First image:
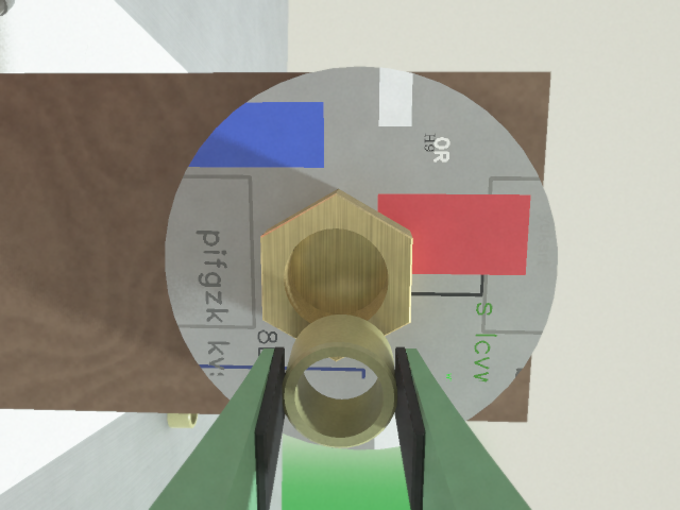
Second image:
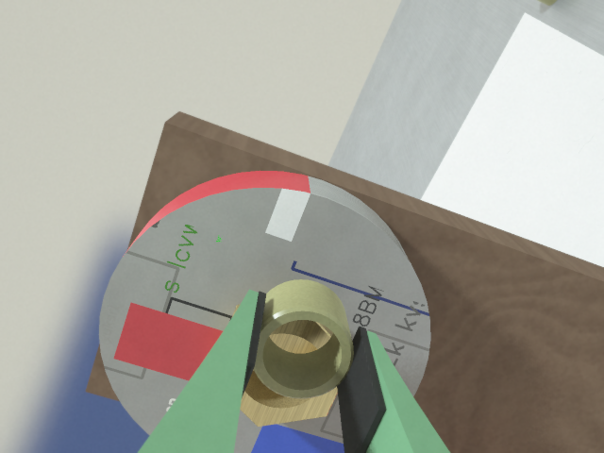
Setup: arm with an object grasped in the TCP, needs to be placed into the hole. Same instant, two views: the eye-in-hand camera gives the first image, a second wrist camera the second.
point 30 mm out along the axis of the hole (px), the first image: (326, 318)
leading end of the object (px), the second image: (300, 322)
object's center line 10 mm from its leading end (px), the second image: (301, 340)
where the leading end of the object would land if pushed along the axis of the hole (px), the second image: (300, 314)
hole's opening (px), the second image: (281, 371)
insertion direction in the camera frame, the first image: [0.05, -0.20, 0.98]
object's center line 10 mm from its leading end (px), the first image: (340, 382)
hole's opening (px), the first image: (335, 280)
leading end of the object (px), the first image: (341, 363)

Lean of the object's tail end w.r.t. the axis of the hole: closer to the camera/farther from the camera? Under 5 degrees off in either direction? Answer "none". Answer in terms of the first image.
none

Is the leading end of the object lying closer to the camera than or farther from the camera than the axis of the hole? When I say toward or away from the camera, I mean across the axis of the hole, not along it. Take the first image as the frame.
farther

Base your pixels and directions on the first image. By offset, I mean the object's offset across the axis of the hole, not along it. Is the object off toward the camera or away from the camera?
away from the camera
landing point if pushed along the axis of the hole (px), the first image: (342, 356)

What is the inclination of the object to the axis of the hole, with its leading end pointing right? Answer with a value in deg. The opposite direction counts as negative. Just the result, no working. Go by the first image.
-2

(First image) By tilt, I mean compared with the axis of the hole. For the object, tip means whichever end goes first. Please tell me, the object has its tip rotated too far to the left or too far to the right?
Too far to the left.
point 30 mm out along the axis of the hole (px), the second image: (280, 446)

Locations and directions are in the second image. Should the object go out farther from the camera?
Yes

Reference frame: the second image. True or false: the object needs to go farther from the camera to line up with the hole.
True

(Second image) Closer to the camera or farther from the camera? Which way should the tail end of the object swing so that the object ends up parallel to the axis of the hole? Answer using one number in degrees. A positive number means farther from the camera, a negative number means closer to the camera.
3

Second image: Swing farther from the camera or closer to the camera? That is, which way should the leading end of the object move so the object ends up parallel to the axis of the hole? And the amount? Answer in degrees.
3 degrees closer
